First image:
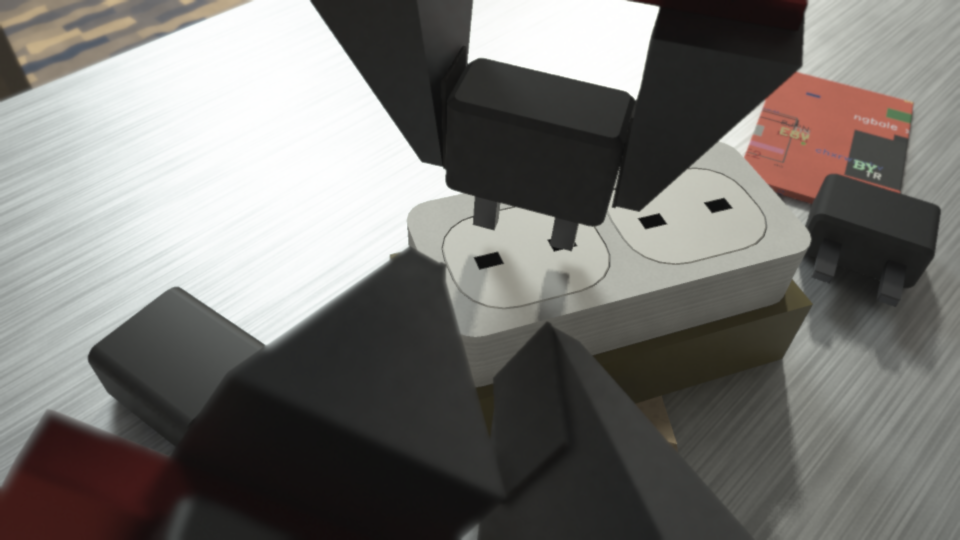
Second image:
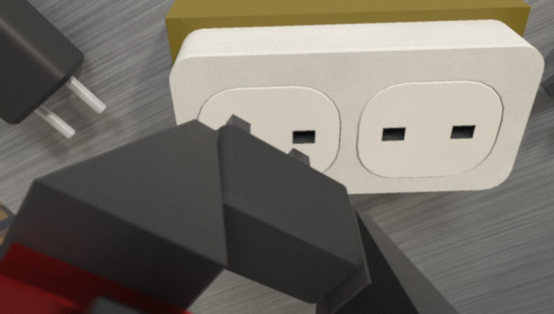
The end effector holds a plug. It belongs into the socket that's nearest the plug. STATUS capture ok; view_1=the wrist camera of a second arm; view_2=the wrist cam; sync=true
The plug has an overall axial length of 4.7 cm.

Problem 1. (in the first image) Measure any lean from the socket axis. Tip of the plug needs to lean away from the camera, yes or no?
No
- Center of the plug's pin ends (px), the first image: (523, 234)
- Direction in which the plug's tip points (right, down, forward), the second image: [-0.03, -0.60, 0.80]
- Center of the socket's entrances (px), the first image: (526, 251)
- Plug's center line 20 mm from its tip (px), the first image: (531, 181)
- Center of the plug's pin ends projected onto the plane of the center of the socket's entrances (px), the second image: (268, 131)
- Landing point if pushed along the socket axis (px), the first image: (522, 245)
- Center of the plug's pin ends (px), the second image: (268, 139)
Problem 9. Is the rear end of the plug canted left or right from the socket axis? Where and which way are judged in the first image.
Right
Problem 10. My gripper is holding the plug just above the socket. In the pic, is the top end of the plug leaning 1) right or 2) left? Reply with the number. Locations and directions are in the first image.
1
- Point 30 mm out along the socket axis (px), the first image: (534, 168)
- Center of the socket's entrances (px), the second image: (269, 138)
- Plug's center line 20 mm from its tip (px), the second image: (269, 181)
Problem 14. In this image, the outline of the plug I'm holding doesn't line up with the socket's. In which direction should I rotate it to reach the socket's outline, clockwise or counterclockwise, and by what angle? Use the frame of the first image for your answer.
Counterclockwise, 37°.
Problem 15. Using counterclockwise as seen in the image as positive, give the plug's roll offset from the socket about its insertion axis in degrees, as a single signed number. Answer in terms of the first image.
-37
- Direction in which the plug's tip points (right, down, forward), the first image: [-0.05, 0.64, 0.77]
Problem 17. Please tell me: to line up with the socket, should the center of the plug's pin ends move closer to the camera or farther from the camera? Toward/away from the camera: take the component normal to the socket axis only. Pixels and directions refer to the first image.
Closer
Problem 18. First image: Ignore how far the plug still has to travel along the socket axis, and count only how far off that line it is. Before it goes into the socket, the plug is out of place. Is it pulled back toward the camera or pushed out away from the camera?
Pushed out
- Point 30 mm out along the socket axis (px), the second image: (269, 199)
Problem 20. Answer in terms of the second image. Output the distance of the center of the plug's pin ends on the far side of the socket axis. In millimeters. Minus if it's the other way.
-2.4
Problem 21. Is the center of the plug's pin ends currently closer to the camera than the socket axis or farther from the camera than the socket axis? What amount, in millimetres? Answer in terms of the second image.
2.4 mm closer
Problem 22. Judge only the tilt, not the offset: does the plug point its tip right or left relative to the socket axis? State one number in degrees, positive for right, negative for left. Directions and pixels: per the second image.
-1
